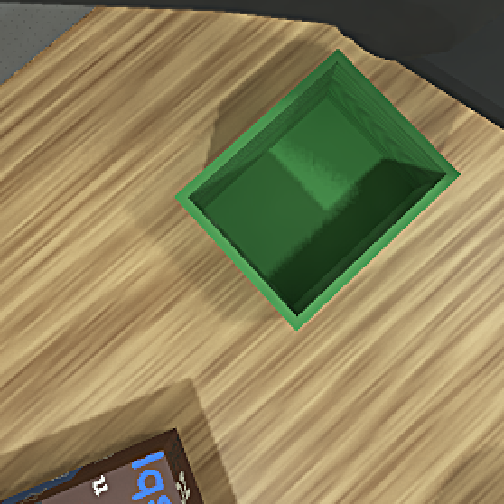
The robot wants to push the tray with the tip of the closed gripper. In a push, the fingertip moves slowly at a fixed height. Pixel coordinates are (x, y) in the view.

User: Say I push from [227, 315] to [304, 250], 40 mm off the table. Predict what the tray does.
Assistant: It slides, and turns counterclockwise by about 15° (seen from above).
